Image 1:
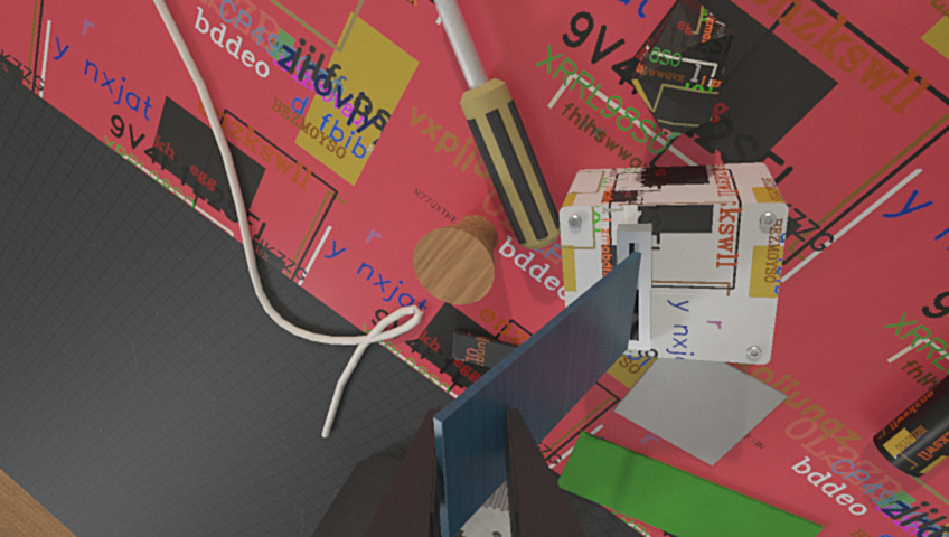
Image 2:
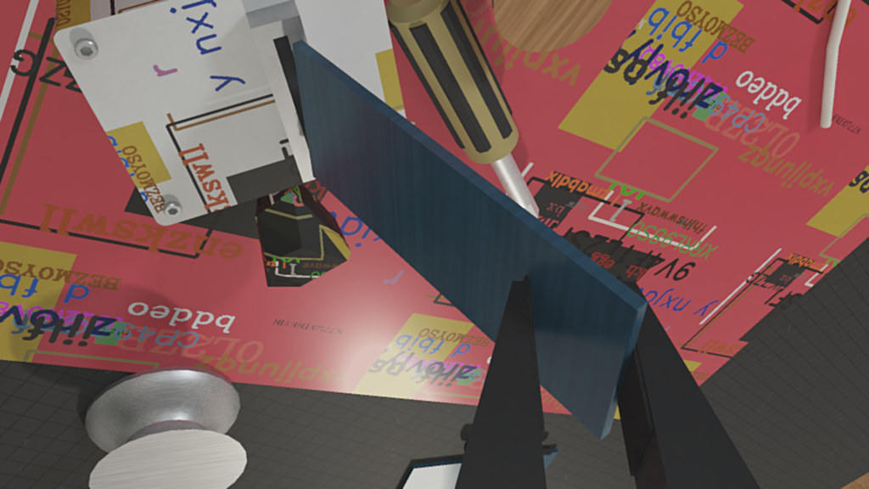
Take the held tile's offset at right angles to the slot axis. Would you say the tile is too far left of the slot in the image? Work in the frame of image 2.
No
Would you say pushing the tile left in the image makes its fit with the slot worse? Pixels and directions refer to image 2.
No
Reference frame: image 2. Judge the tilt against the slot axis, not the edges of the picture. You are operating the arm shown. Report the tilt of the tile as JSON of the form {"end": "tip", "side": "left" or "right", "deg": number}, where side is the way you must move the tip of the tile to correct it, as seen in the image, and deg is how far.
{"end": "tip", "side": "right", "deg": 22}
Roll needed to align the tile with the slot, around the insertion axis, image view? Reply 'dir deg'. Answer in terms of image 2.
ccw 7
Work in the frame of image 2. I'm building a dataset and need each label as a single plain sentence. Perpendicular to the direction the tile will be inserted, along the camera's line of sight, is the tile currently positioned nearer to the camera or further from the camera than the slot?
It is positioned nearer to the camera.
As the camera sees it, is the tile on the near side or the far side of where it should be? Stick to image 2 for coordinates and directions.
the near side
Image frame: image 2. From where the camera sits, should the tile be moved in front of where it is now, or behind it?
behind
